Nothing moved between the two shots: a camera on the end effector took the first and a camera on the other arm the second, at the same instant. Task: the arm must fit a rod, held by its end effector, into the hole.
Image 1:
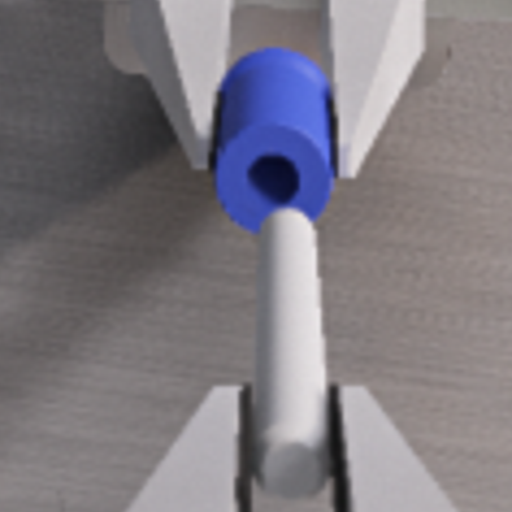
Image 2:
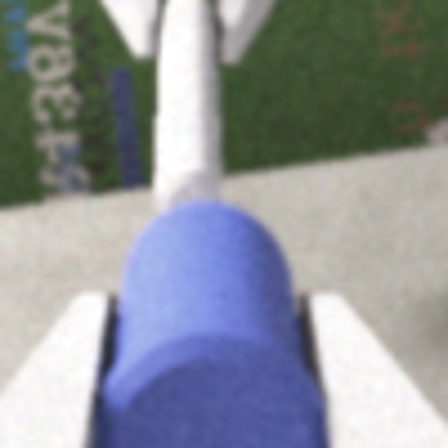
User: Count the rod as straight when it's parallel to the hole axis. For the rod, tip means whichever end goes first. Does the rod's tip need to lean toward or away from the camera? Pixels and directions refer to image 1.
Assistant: It needs to lean toward the camera.
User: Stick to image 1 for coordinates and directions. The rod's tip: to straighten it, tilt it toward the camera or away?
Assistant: Toward, by 4.5°.
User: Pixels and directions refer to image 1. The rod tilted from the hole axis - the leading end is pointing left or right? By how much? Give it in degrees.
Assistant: Left, 0.3 degrees
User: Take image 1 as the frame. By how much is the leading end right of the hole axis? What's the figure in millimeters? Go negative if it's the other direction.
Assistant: +2.2
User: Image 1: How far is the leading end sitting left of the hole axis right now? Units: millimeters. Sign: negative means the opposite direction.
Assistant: -2.2
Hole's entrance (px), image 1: (273,180)
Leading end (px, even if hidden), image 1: (286,235)
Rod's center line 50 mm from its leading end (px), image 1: (289,382)
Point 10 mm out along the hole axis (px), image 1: (272,204)
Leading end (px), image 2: (189,206)
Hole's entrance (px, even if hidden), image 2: (208,287)
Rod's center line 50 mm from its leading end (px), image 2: (188,59)
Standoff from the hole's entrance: 22.2 mm
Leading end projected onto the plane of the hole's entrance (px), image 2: (189,283)
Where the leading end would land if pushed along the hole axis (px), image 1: (286,178)
